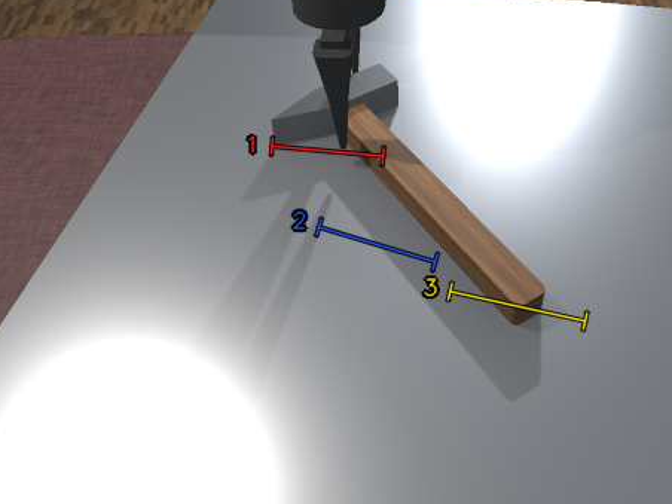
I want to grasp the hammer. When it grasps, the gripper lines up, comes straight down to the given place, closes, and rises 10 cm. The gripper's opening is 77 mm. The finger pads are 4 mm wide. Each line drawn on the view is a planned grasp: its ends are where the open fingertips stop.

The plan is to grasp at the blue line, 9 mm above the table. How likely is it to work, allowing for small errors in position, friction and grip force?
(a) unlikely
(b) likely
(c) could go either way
a
